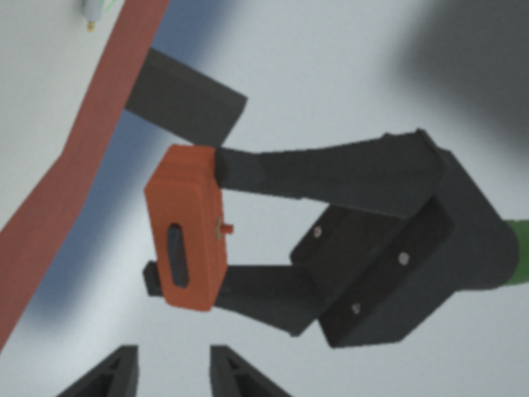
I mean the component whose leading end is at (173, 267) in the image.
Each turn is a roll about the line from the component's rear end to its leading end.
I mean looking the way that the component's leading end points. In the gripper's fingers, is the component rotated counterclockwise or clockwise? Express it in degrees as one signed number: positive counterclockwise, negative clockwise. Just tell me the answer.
-30
